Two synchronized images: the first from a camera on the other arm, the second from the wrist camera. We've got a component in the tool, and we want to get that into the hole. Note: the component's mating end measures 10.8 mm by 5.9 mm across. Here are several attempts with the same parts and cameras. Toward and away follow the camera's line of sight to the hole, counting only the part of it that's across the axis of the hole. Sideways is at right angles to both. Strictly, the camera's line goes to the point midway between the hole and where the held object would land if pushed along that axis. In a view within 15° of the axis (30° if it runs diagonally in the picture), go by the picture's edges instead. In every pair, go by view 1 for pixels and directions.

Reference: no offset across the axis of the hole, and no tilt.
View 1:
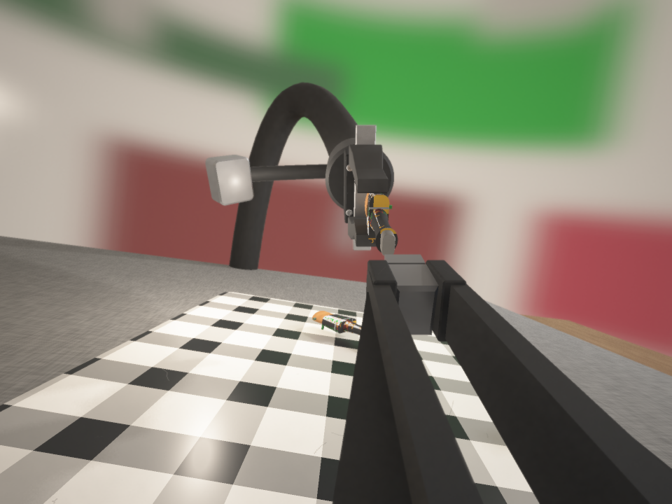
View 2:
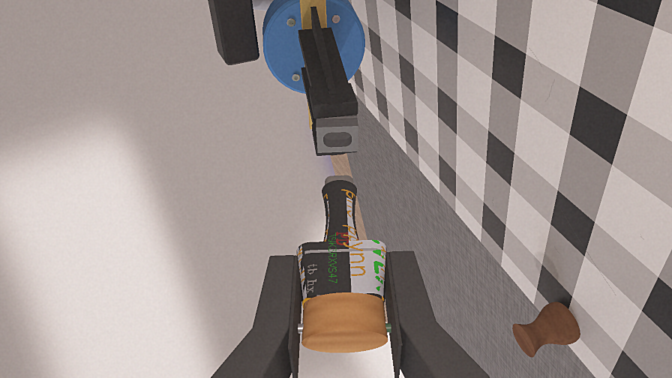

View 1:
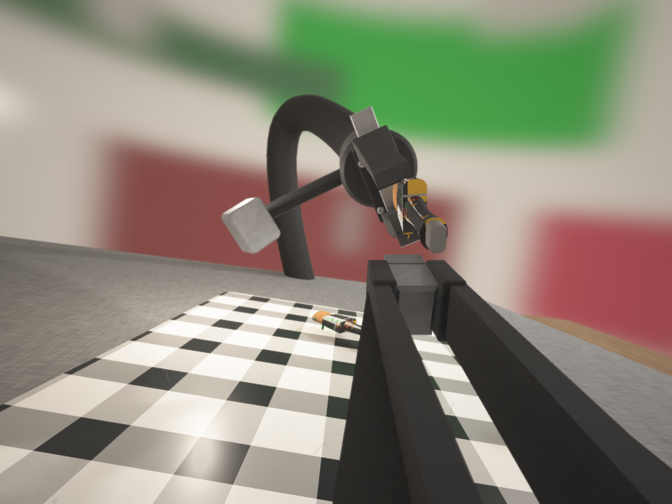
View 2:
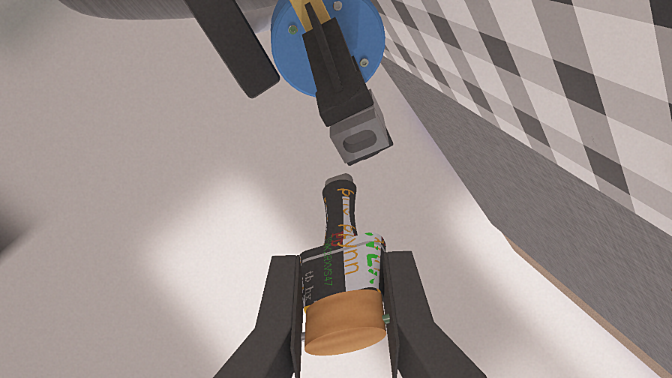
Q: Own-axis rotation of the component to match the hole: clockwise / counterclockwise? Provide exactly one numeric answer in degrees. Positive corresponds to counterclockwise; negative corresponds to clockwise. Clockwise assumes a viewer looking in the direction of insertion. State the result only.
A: 5
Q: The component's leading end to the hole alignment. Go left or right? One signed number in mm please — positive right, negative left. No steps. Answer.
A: -17.8
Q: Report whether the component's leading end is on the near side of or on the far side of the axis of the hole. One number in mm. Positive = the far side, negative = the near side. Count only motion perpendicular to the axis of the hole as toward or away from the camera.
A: -5.6
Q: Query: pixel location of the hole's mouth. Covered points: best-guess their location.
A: (400, 276)

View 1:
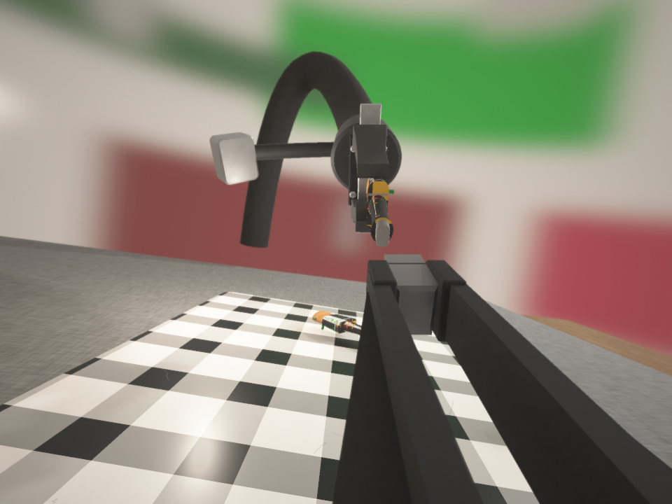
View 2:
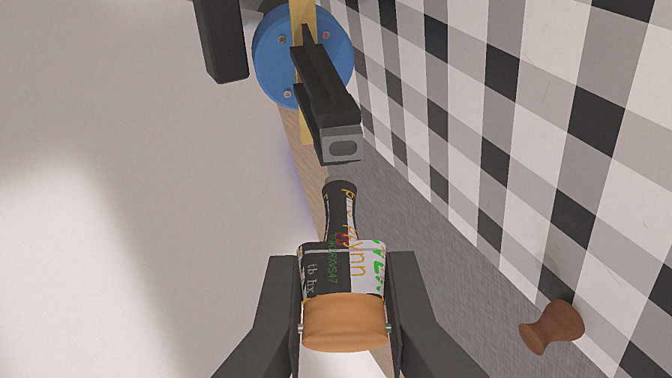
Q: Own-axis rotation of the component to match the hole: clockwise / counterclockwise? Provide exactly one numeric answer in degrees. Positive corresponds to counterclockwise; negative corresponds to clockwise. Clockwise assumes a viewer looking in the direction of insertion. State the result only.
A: 0
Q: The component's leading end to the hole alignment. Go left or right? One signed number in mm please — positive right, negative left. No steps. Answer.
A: 0.8
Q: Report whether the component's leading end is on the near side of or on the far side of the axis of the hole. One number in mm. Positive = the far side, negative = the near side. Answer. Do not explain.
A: -5.4
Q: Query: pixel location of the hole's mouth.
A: (400, 276)

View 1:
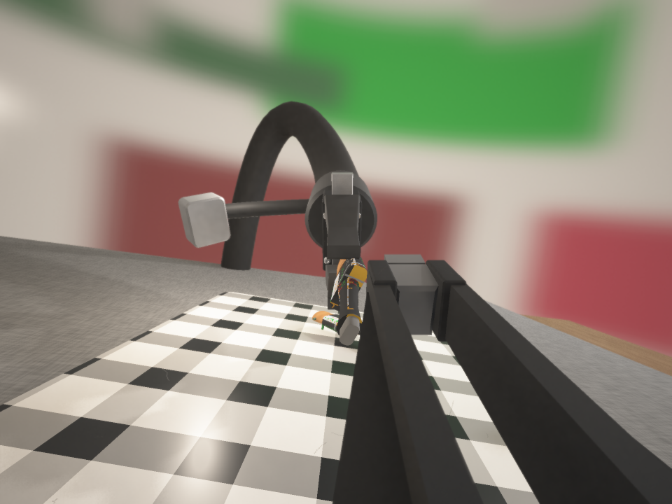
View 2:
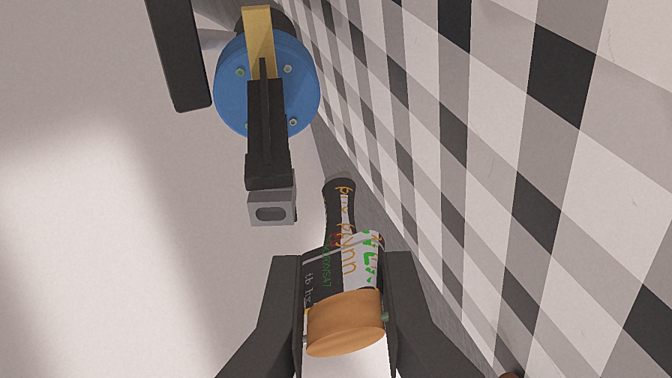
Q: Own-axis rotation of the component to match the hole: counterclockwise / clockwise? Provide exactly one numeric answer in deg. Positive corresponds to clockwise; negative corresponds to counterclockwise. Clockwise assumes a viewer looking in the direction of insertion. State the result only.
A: 25
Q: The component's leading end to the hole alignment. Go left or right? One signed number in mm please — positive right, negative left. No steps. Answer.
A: 23.4
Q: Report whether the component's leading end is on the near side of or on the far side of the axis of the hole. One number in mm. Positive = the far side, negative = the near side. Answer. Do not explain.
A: 23.7
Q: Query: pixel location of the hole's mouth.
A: (400, 276)

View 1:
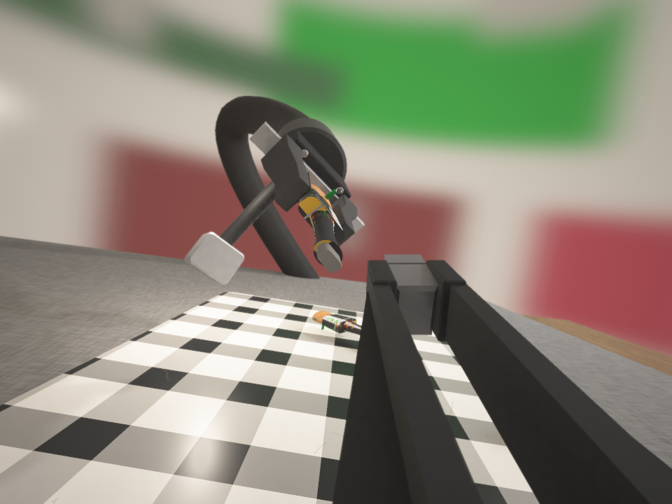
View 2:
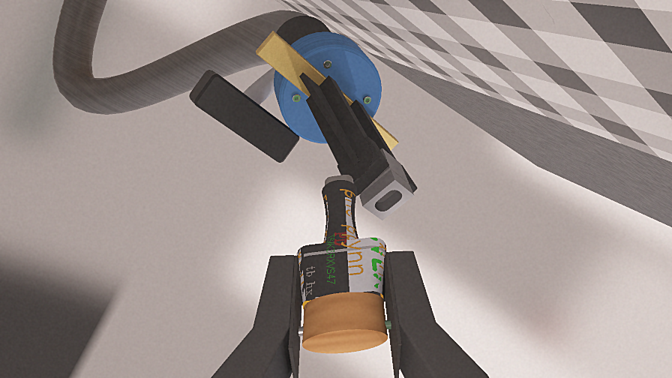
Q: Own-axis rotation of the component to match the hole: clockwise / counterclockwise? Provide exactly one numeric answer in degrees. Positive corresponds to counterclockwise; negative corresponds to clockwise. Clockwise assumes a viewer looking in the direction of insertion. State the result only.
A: 36
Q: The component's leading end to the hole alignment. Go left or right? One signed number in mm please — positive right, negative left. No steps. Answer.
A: 24.6
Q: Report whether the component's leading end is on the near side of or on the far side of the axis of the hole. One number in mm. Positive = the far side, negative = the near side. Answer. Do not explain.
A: -9.2
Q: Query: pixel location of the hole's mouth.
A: (400, 276)

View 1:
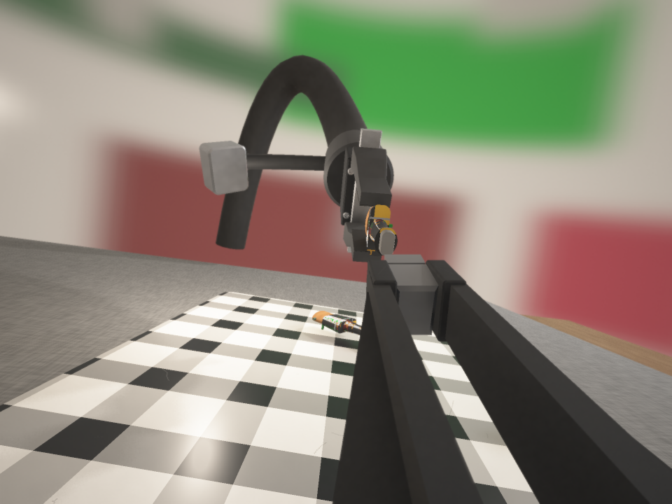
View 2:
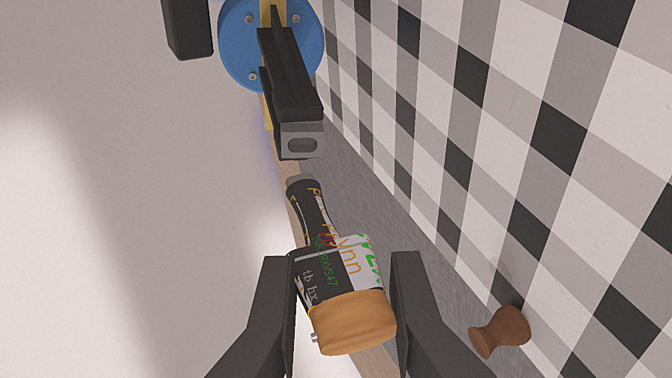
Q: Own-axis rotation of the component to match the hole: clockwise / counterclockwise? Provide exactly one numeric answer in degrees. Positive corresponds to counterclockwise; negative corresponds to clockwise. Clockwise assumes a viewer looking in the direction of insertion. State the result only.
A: -5
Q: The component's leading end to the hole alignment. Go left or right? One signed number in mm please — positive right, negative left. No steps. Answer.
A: 0.1
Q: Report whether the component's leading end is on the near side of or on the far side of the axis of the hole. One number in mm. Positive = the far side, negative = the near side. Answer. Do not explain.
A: -2.8
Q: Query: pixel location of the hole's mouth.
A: (400, 276)
